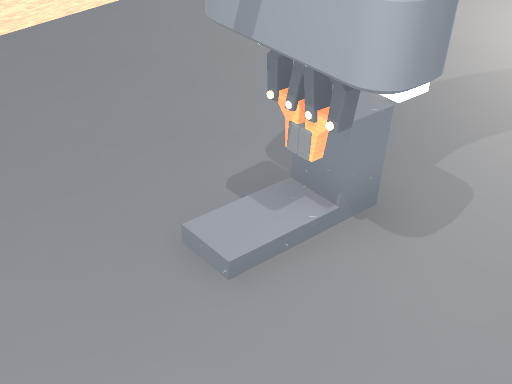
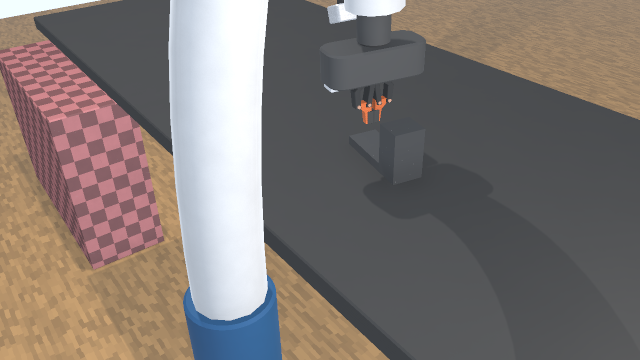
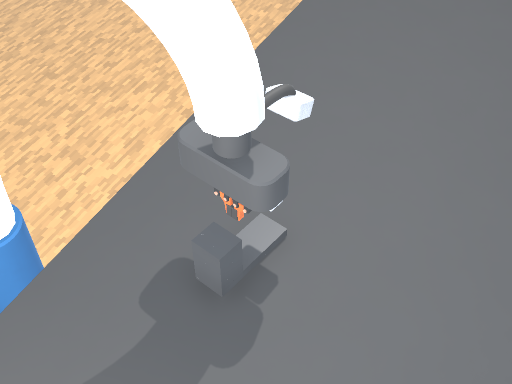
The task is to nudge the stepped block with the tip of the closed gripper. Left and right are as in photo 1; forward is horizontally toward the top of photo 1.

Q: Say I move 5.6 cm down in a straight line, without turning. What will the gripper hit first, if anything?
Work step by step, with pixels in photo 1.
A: Path of the gripper's tip: (303, 151) to (295, 232)
Height above the table: 6.1 cm to 0.4 cm
After 4.9 cm, a finger hits the stepped block at (289, 224).
Answer: The stepped block
